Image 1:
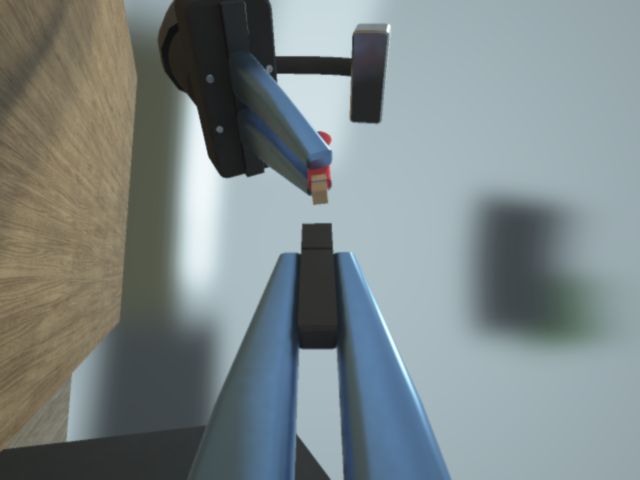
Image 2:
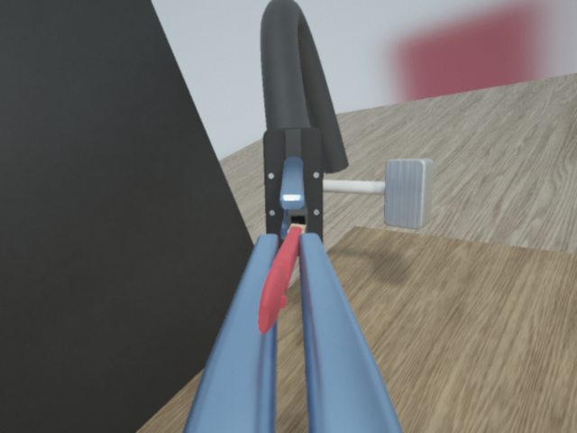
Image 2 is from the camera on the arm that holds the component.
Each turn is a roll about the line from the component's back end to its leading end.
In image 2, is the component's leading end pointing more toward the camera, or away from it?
Away

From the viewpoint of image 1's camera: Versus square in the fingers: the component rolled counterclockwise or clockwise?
Counterclockwise
